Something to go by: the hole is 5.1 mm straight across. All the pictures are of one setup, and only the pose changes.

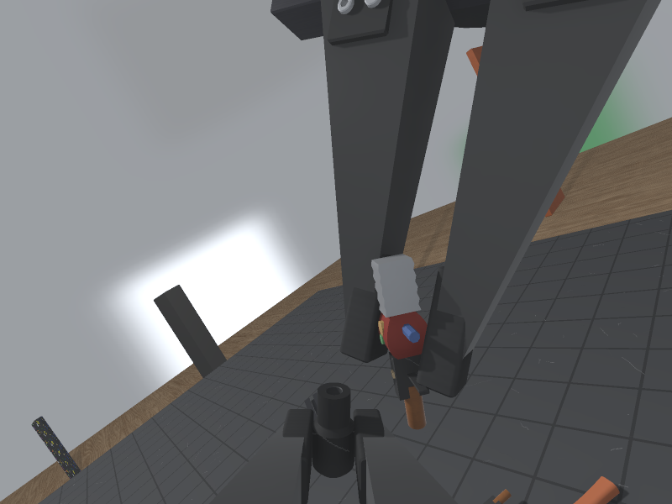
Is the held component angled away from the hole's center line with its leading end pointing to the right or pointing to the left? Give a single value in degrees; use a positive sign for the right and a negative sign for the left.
10.4
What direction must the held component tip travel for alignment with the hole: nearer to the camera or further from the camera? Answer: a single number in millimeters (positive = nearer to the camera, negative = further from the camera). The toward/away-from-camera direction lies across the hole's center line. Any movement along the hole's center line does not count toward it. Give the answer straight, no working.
-17.6

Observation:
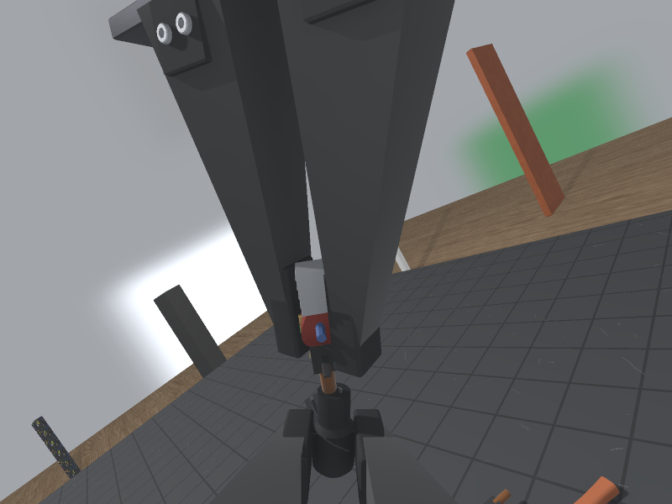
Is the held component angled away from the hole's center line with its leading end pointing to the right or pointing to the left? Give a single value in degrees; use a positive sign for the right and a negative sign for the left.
6.7
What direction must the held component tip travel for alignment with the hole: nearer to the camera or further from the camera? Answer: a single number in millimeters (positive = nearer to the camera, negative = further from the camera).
-0.5

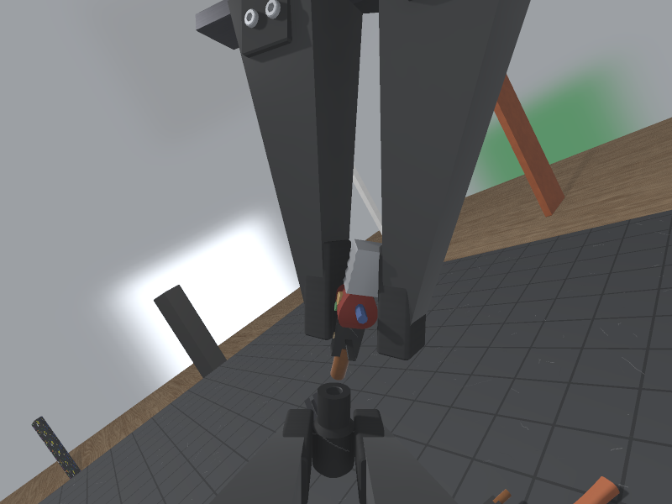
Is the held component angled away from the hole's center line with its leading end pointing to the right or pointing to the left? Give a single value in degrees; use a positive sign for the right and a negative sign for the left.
-10.7
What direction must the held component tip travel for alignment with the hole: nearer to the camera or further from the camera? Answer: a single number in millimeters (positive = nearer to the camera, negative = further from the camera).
-2.6

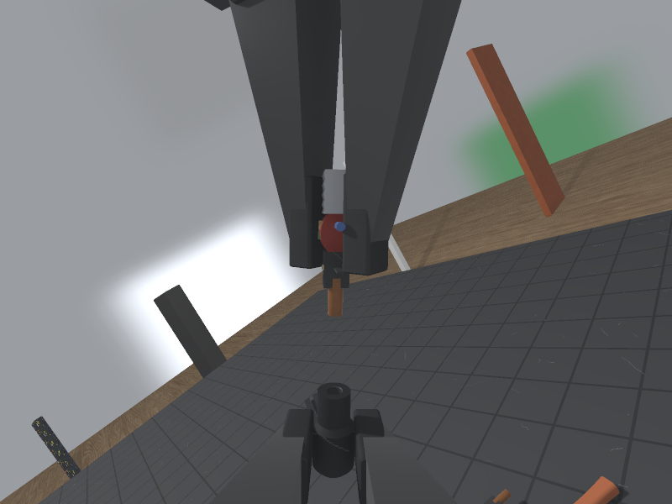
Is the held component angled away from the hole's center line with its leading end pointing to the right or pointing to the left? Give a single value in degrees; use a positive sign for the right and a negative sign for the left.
-0.3
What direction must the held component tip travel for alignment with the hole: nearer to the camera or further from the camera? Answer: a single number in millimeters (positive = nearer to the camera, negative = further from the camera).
0.1

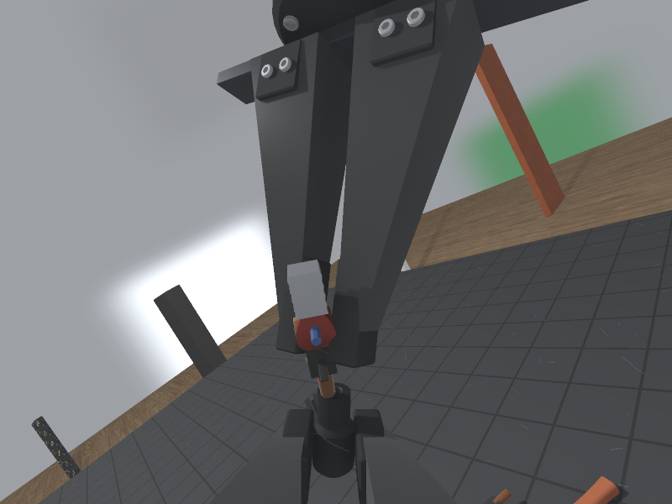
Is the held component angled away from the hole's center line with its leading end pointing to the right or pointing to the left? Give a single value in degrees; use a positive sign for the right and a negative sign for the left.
8.6
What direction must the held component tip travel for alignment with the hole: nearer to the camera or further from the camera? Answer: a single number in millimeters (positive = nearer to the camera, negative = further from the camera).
-2.9

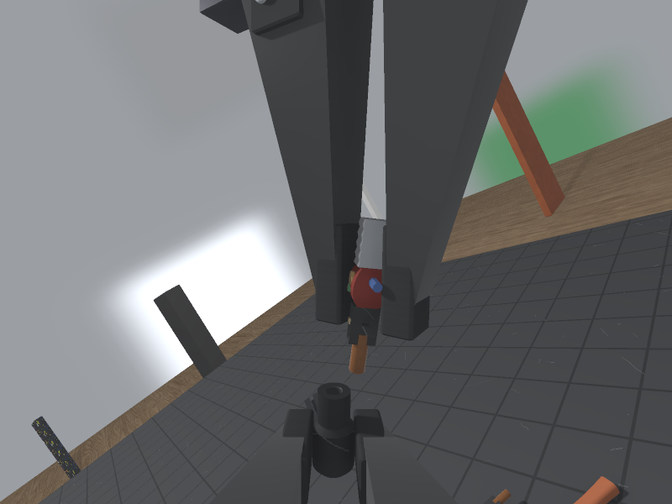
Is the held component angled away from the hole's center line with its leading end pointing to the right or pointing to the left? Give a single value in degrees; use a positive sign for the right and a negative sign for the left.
-6.3
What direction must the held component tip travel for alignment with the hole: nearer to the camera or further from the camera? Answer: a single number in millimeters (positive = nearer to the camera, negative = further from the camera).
-8.3

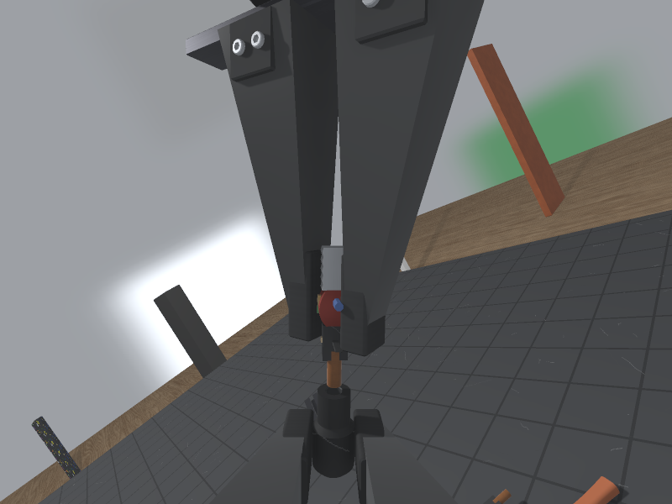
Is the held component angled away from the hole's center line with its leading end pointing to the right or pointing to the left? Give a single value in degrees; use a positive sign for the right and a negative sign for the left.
0.0
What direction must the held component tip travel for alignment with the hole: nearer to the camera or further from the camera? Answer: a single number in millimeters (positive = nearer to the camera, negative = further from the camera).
0.0

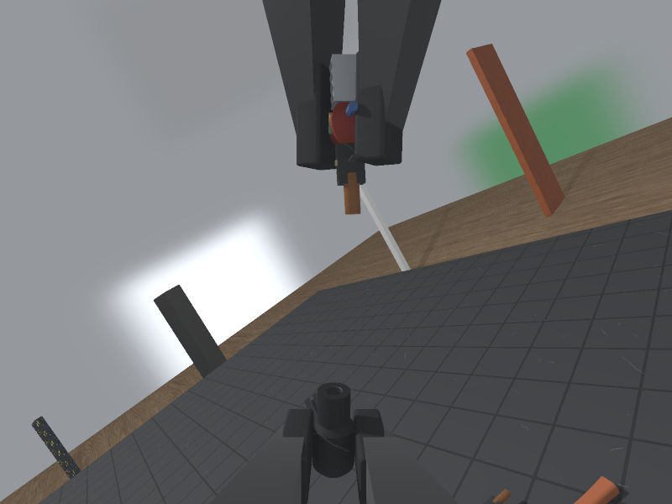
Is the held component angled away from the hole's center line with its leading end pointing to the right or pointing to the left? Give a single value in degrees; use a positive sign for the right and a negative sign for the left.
4.0
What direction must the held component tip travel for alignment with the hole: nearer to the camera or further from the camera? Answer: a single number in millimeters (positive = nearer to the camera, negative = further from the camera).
-3.5
